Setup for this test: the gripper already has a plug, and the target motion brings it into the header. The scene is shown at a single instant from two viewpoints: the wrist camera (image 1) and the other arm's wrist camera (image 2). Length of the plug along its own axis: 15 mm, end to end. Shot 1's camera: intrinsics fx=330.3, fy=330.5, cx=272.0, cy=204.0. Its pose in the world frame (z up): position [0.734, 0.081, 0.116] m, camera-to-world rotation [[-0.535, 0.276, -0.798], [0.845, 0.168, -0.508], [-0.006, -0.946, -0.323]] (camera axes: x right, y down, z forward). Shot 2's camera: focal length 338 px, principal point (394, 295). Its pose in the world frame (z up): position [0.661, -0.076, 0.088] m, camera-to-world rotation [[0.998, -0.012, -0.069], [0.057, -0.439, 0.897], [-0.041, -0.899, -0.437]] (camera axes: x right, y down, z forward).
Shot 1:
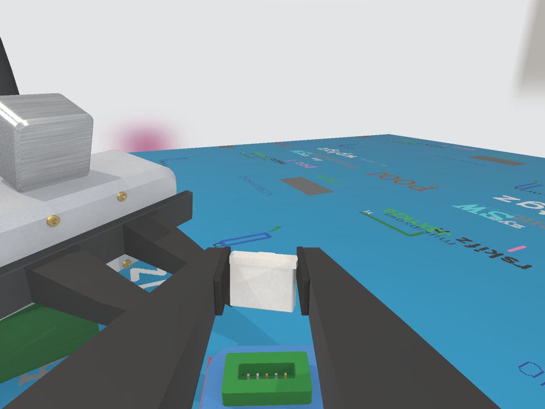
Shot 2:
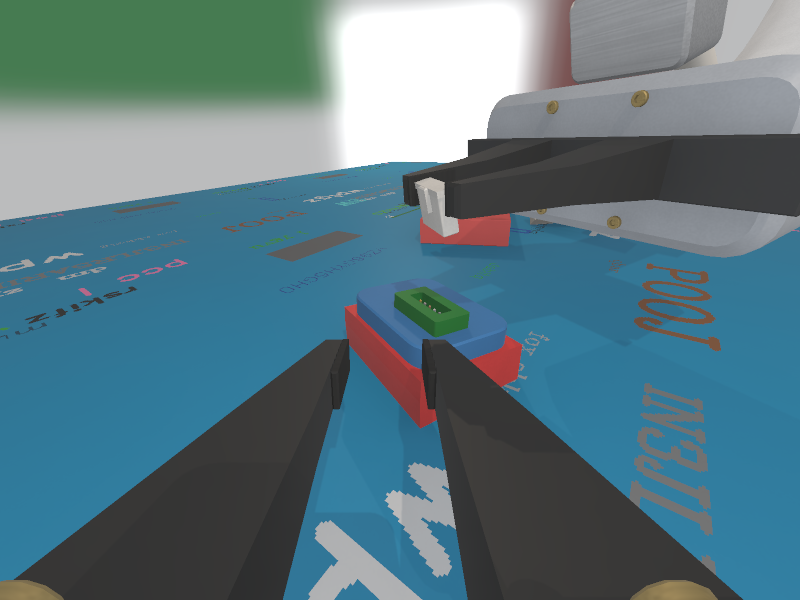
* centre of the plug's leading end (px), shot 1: (262, 305)
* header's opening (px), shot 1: (266, 370)
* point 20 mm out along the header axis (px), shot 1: (266, 322)
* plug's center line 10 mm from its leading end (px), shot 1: (263, 271)
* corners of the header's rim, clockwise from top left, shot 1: (238, 363), (294, 362), (296, 378), (237, 379)
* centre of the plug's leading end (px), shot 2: (440, 227)
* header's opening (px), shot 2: (429, 302)
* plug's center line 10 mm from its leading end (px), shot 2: (435, 198)
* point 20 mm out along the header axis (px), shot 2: (433, 249)
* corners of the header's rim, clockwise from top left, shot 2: (409, 294), (422, 292), (452, 310), (438, 314)
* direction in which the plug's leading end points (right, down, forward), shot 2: [0.22, 0.84, 0.50]
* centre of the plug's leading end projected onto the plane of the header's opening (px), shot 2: (434, 302)
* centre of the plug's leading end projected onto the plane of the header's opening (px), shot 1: (264, 374)
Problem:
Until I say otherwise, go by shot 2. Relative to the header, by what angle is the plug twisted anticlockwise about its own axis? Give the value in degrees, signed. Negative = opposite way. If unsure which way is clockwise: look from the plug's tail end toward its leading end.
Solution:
-14
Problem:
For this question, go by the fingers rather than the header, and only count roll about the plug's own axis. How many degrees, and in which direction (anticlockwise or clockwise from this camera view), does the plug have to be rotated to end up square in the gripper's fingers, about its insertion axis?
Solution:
13°, anticlockwise
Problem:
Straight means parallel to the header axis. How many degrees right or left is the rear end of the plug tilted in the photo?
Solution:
13° left.
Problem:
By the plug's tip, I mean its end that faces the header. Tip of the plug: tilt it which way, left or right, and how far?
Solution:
13° to the left
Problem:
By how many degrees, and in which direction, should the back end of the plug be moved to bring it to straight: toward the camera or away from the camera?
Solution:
9°, away from the camera
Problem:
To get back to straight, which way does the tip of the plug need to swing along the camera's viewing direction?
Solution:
Toward the camera
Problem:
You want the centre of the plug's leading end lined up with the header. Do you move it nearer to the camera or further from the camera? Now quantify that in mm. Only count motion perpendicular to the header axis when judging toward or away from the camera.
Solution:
0.2 mm nearer
